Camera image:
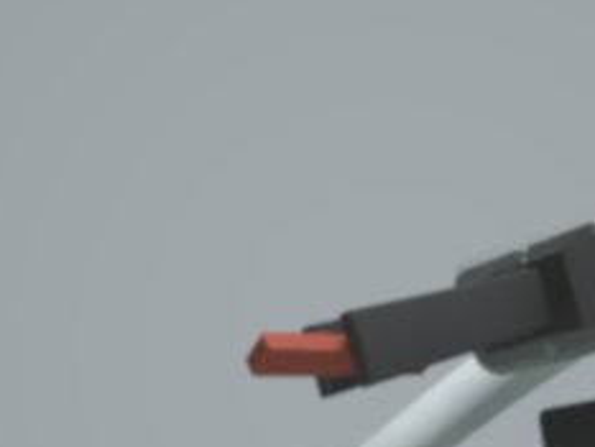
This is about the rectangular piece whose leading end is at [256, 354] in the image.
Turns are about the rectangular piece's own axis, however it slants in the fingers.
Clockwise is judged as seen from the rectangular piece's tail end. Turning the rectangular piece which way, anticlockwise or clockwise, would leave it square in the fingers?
anticlockwise
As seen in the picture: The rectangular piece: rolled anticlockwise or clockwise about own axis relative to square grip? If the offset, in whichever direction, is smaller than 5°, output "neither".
anticlockwise
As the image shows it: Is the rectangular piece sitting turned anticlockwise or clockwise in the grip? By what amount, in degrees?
anticlockwise, 30°
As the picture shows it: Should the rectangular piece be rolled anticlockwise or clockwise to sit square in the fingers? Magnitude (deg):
clockwise, 30°
